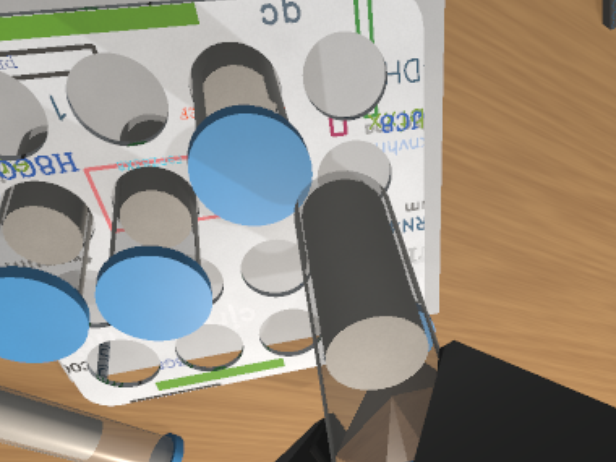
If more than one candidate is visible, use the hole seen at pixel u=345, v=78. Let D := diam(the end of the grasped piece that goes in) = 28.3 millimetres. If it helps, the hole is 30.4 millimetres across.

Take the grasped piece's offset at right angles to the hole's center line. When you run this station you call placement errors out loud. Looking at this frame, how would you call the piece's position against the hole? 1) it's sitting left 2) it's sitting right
1

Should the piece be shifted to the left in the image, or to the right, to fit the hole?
It should be shifted to the right.

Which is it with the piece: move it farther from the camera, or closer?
Move it closer to the camera, 4.8 mm.

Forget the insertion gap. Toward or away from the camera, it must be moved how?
Toward the camera

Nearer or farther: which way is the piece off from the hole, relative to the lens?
Farther

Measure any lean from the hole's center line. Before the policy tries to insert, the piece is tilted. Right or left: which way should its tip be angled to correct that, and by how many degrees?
Left, 3.2 degrees

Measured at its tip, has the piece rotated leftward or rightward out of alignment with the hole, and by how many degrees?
Rightward, 3.2°

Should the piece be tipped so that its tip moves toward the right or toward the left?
Its tip should move toward the left.
